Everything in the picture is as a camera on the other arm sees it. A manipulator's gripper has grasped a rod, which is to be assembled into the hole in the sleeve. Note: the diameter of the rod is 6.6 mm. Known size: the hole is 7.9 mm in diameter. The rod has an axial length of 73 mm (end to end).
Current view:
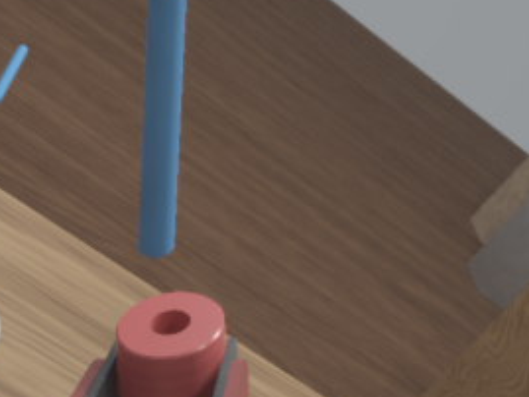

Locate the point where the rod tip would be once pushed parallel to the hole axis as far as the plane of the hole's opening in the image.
(158, 333)
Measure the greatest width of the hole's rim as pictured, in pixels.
41 px
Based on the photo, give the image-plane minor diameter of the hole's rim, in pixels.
24 px
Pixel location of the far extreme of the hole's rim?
(170, 310)
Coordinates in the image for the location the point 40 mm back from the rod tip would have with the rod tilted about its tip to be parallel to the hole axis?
(147, 44)
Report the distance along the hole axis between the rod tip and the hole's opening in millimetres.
16.6 mm
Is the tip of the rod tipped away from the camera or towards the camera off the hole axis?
away
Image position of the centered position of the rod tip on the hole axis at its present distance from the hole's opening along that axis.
(167, 242)
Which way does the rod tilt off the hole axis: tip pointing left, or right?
left
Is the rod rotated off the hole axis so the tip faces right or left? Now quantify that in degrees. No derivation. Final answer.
left, 4°
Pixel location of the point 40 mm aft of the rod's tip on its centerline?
(164, 46)
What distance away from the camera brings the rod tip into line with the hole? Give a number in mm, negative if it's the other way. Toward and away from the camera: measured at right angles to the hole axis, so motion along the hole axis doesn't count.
3.0
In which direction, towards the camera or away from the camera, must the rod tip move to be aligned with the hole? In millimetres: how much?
away, 3.0 mm
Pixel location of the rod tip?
(155, 252)
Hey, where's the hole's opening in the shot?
(170, 322)
